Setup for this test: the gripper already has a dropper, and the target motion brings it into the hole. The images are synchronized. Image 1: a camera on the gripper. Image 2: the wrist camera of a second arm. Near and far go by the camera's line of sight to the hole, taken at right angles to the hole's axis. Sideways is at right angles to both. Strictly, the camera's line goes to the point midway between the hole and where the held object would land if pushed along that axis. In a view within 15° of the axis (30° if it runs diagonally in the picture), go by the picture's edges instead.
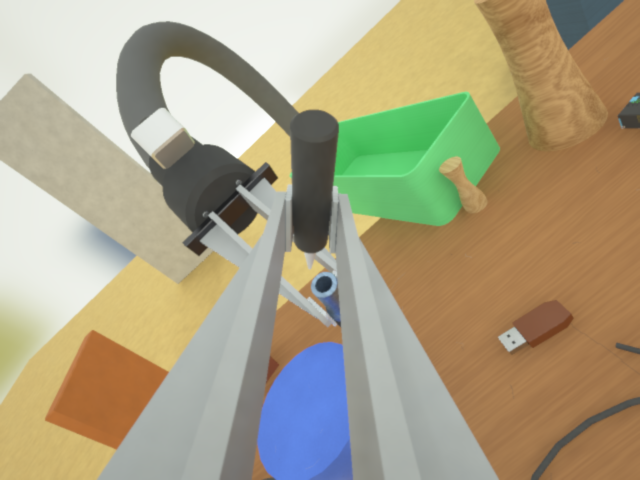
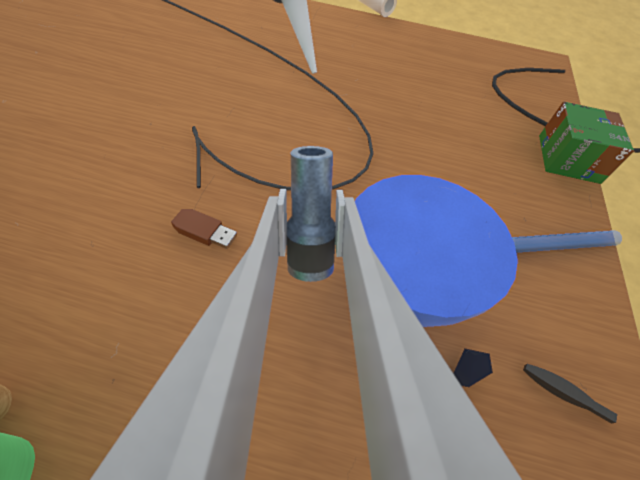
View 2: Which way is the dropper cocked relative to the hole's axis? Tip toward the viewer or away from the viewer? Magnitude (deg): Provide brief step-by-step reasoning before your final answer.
If it were straight, the dropper would be seen about 84° from end-on
It's seen about 99° from end-on
Its back end leans 99 - 84 = 15° away from the viewer, so its tip points toward the viewer
Answer: 15 deg toward
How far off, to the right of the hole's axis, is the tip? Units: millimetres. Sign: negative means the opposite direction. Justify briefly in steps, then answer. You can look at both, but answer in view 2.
Tip at [314, 72], hole at [311, 151]
Gap along the axis ≈ 25.3 mm
Pushed straight in, it lands at [313, 148]
Its miss has a component of 1.6 px to the right
Scale that way ≈ 2.8 px/mm
Offset = 1.6 / 2.8 = 0.6 mm
Answer: 0.6
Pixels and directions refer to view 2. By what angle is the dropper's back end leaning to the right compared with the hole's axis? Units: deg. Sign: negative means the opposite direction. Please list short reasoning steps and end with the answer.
Tip at [314, 72]
20 mm back along its center line: [296, 7]
If it were straight, that would be at [315, 0]
The difference has a component of 19.4 px to the left
At about 3.24 px/mm, that's 19.4 / 3.24 = 6.0 mm
Its back end leans asin(6.0 / 20) = 17° that way, so its tip points to the right
Answer: -17
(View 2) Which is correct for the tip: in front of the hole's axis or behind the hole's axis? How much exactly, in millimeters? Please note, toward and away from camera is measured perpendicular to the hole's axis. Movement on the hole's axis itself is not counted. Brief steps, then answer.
View 2: tip at [314, 72], hole at [311, 151]
View 1: tip at [309, 267], hole at [323, 284]
Let g be the gap along the axis, d the offset away from view 2's camera, and s the offset to the right in view 2
s ≈ 0.6 mm
In view 2 it looks 25.4 mm out along the axis: 0.96 g + 0.29 d = 25.4
In view 1 it looks 10.2 mm out along the axis: 0.53 g - 0.84 d - 0.11 s = 10.2
Solving: g = 25.3 mm, d = 3.8 mm
Answer: 3.8 mm behind
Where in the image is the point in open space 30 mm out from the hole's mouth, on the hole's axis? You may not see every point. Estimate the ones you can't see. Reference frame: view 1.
[301, 258]
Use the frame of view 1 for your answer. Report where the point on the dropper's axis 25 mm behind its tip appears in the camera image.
[310, 238]
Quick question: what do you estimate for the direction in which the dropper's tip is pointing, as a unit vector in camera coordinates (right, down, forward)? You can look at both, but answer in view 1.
[-0.04, 0.56, 0.82]
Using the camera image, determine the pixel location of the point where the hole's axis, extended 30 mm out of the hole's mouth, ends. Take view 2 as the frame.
[312, 57]
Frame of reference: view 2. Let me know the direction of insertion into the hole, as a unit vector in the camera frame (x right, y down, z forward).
[-0.02, 0.87, 0.49]
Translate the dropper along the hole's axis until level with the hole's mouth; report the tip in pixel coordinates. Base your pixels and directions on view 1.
[327, 289]
